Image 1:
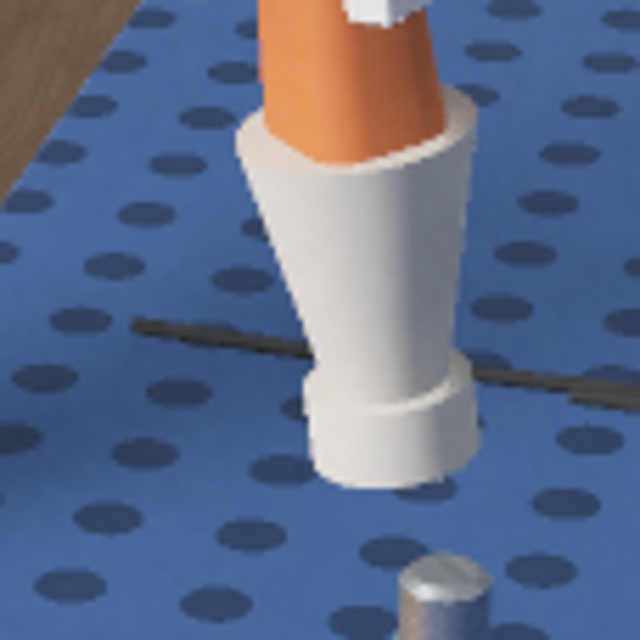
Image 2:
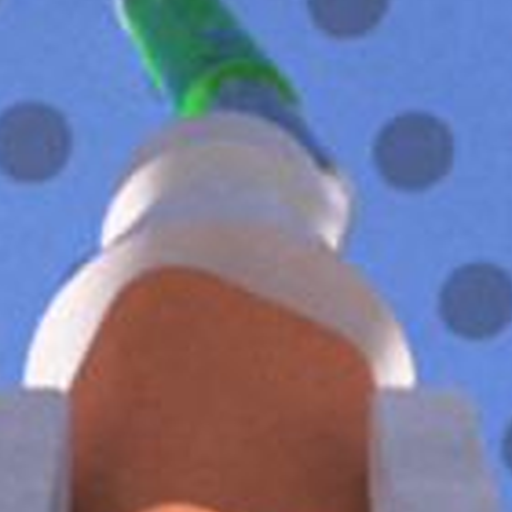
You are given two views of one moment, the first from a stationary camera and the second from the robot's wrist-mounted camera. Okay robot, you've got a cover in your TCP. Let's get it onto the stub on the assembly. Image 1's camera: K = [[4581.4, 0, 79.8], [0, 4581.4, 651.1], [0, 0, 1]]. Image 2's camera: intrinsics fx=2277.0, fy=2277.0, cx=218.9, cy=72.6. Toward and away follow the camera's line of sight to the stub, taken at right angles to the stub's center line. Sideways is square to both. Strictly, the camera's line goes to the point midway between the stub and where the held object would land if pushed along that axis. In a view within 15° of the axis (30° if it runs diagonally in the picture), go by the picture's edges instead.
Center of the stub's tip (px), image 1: [445, 570]
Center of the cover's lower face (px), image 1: [396, 452]
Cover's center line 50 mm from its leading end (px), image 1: [348, 69]
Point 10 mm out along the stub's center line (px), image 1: [448, 497]
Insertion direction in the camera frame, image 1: [0.00, 0.87, 0.49]
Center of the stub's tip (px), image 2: [303, 213]
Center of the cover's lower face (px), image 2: [219, 217]
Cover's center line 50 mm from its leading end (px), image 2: [219, 442]
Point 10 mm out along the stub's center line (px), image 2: [320, 238]
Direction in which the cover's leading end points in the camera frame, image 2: [0.00, -0.25, 0.97]
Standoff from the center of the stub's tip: 12.0 mm
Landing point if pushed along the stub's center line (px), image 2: [204, 187]
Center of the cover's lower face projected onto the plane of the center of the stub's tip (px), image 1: [393, 538]
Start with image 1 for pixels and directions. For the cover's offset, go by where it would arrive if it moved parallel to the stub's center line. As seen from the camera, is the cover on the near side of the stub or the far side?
far
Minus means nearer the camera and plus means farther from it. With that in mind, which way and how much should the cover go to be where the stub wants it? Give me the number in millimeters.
-7.8 mm
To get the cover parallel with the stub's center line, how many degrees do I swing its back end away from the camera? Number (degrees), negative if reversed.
-0.4
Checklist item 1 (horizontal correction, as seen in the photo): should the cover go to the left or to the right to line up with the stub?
Right
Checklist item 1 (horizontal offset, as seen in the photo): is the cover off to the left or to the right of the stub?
Left
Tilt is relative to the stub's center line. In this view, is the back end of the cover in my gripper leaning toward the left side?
Yes
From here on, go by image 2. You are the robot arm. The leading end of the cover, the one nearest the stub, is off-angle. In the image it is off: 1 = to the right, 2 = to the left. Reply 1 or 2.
1
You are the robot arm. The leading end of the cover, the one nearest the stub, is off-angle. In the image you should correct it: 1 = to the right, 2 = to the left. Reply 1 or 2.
2
